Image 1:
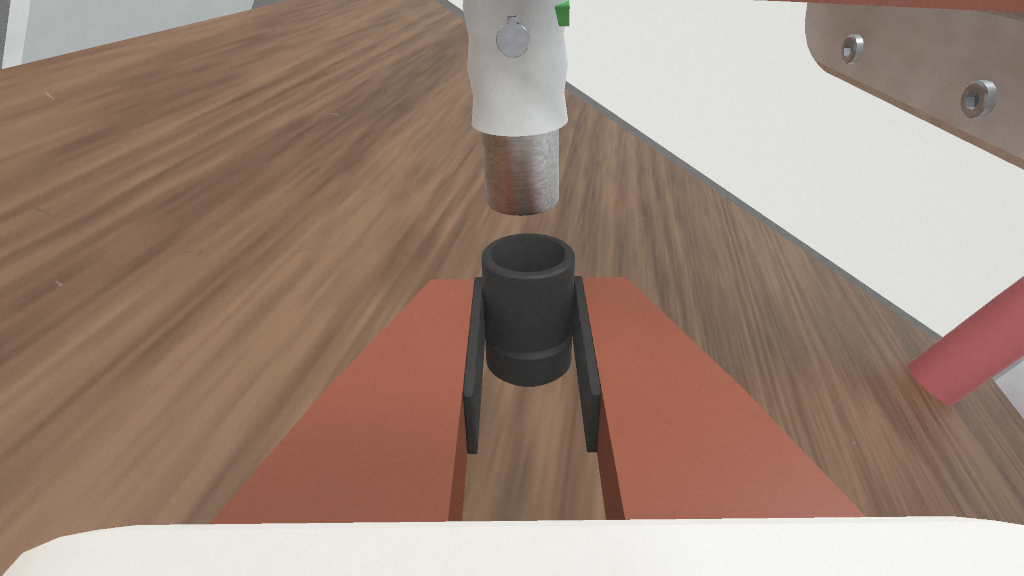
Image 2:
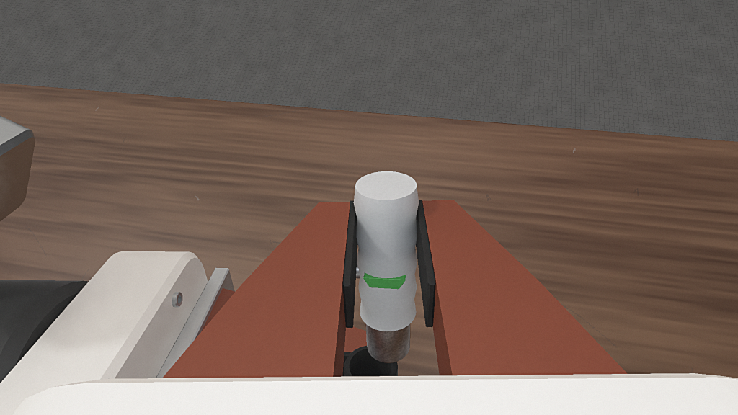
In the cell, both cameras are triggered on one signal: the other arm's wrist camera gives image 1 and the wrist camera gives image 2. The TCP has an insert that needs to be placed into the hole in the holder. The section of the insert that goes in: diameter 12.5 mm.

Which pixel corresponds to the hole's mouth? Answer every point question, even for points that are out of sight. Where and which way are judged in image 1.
[528, 253]
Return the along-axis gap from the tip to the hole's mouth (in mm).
7.4 mm
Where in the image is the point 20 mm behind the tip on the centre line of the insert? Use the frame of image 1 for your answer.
[518, 81]
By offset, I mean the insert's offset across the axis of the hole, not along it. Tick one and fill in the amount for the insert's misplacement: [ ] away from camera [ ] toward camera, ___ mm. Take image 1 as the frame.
Away from camera, 5.2 mm
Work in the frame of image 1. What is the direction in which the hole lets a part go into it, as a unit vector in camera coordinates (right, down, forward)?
[0.01, 0.86, 0.52]
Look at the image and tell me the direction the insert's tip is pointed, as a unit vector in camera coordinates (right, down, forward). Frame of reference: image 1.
[0.04, 0.85, 0.52]
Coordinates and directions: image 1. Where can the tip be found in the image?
[522, 200]
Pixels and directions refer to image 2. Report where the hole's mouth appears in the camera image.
[370, 365]
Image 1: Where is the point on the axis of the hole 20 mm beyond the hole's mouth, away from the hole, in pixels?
[527, 138]
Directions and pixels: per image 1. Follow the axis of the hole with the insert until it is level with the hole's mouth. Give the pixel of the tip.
[523, 239]
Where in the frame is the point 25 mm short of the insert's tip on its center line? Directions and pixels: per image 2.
[387, 278]
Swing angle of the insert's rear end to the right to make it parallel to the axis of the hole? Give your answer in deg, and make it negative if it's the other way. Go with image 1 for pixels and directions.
1
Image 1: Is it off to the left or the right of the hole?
left
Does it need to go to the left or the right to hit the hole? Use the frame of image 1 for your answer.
right
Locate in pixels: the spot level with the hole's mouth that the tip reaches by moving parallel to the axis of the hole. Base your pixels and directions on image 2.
[388, 363]
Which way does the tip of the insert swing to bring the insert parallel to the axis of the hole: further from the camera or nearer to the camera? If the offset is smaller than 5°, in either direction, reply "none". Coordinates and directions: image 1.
none
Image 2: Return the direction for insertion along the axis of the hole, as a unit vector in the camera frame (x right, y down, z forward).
[0.02, 0.85, 0.53]
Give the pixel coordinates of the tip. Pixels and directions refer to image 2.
[388, 346]
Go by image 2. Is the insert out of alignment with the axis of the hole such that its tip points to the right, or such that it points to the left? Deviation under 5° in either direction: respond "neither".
neither
